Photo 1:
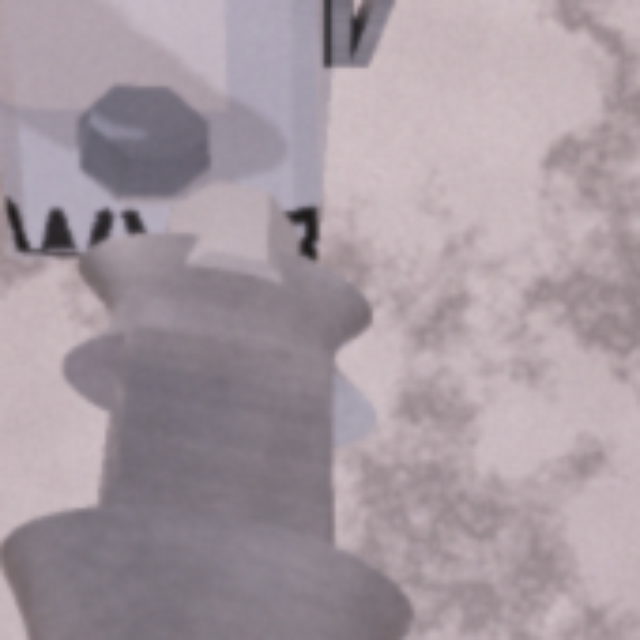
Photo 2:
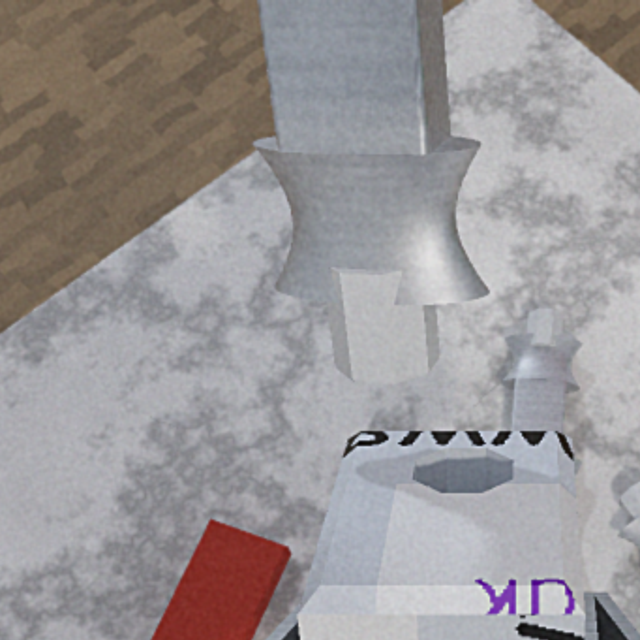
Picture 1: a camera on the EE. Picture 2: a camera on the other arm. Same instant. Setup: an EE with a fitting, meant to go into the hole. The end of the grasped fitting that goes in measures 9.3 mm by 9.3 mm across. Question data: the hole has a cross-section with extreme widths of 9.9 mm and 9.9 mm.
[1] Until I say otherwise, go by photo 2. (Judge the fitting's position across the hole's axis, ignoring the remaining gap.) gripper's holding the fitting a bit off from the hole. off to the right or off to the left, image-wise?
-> to the left

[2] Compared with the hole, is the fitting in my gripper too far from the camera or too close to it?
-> It's too far from the camera.

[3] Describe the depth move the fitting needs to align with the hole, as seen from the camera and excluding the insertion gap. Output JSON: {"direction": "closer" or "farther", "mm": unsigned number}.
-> {"direction": "closer", "mm": 2.8}

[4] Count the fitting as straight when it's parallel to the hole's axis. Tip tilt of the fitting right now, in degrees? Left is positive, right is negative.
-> -2°

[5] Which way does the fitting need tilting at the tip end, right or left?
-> Left
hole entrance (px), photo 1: (143, 146)
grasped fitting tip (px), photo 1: (230, 239)
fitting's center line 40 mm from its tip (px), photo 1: (209, 567)
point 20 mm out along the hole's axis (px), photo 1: (115, 281)
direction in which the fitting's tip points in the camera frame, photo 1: [-0.01, -0.59, 0.81]
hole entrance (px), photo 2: (463, 469)
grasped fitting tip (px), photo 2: (388, 365)
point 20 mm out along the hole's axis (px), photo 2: (457, 270)
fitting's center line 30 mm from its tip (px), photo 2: (353, 27)
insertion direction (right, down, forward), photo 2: [0.00, 0.86, 0.52]
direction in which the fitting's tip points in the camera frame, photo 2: [0.04, 0.85, 0.52]
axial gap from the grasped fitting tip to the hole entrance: 10.1 mm
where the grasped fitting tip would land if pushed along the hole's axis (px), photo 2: (394, 459)
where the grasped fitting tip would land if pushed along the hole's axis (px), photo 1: (239, 174)

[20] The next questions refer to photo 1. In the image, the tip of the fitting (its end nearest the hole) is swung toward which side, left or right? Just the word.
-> left

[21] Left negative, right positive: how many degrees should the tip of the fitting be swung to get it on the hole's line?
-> 2°

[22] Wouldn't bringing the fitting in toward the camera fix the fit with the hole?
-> Yes

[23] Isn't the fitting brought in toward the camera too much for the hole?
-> No
